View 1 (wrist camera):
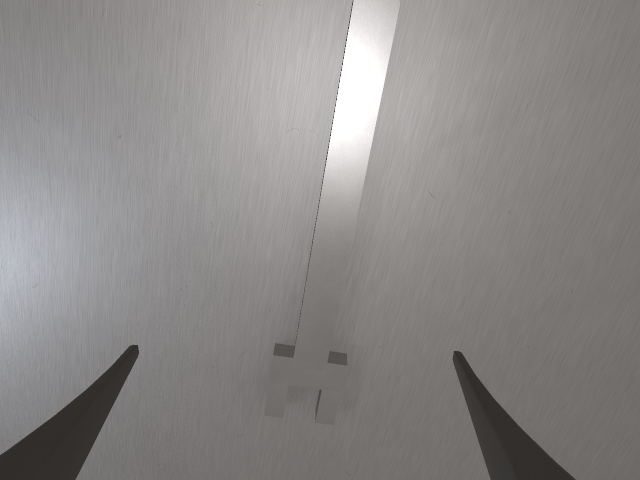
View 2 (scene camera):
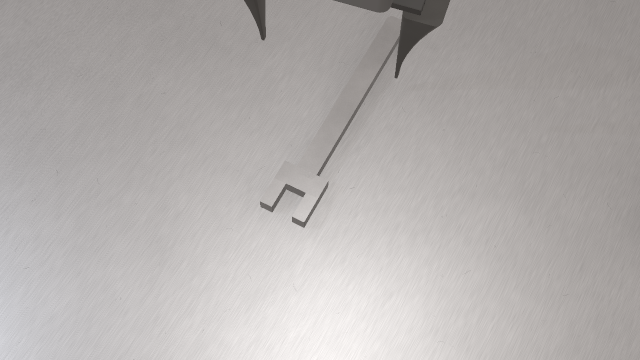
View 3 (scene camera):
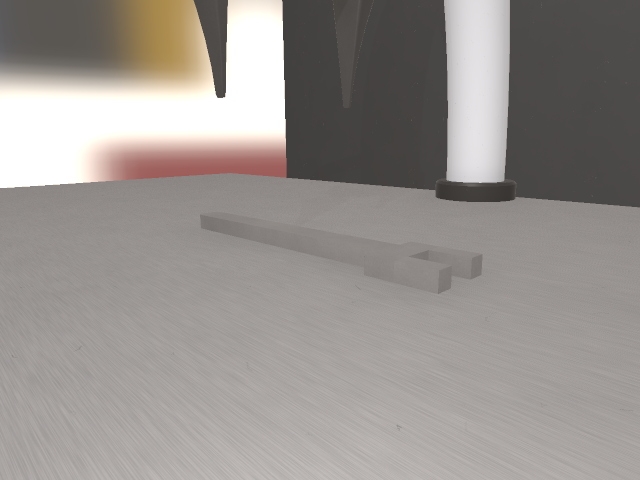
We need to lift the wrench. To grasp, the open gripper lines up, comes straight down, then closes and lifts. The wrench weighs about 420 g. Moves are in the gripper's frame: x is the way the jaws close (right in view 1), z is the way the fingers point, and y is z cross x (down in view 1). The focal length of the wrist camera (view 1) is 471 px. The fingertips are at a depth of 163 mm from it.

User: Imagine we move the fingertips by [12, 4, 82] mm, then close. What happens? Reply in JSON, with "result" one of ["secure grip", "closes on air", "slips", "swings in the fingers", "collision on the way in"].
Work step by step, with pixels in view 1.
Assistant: Open fingertips: [223, 259] and [436, 263]
Their height above the table: 7 mm
Way in: clear.
The fingers overlap it by 4 mm from their tips.
Width at the pads: 19 mm
Once gripped, the pads press on it about 10° from head-on.
Weight: about 420 g
Center of mass: [328, 259], 1 mm horizontally from the middle of where it's gripped
The pads can hold that.
Answer: {"result": "secure grip"}

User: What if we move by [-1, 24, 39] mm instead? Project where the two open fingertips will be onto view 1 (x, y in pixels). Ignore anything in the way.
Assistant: [176, 340] and [423, 345]

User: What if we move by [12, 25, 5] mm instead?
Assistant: [183, 396] and [473, 402]

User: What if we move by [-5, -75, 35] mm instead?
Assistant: [132, 113] and [440, 117]

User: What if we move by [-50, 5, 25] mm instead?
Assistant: [40, 320] and [311, 326]

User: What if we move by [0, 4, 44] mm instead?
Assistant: [177, 295] and [427, 300]

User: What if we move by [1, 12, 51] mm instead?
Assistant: [185, 303] and [425, 308]

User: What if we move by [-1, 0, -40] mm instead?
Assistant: [81, 437] and [487, 447]

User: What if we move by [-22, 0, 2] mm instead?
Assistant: [77, 345] and [388, 351]
